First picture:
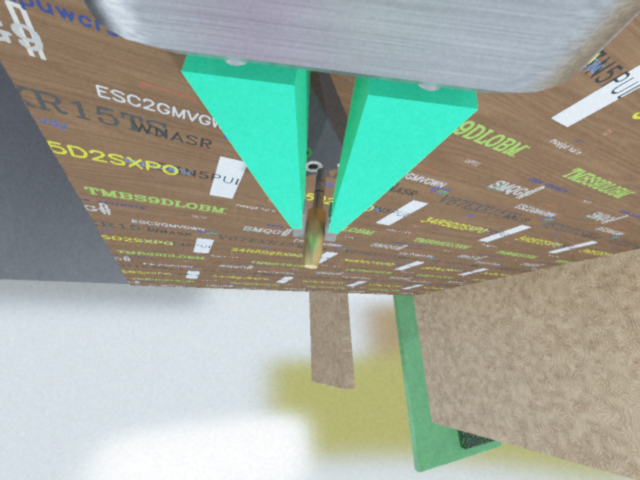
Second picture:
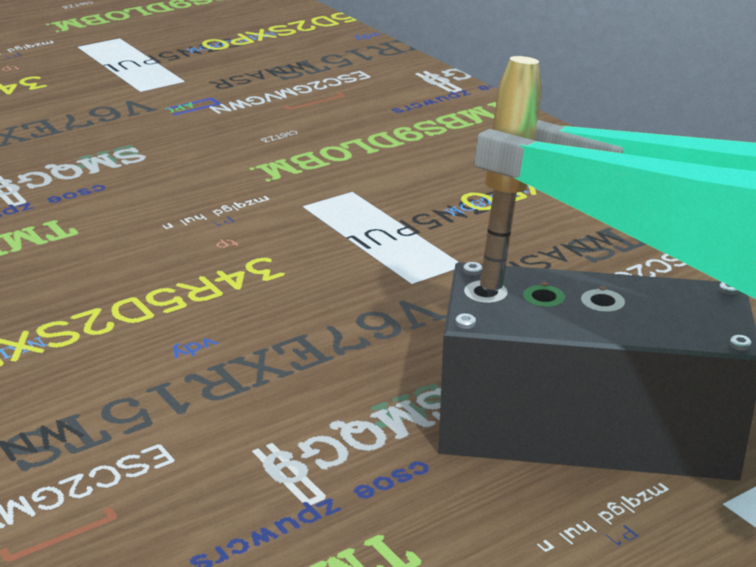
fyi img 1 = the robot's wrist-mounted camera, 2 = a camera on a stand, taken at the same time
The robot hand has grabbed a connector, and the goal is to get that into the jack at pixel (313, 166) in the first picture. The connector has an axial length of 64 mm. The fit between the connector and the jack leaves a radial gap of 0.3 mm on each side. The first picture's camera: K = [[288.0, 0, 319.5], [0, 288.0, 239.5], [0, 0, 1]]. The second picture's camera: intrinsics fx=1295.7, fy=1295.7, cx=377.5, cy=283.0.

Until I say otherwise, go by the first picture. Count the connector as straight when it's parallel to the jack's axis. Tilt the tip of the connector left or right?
Left

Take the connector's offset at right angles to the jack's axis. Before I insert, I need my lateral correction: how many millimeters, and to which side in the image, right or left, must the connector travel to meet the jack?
5.7 mm, left

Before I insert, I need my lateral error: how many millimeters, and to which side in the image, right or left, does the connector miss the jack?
5.7 mm, right

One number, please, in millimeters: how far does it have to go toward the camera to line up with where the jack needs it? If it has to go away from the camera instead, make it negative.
-3.7 mm
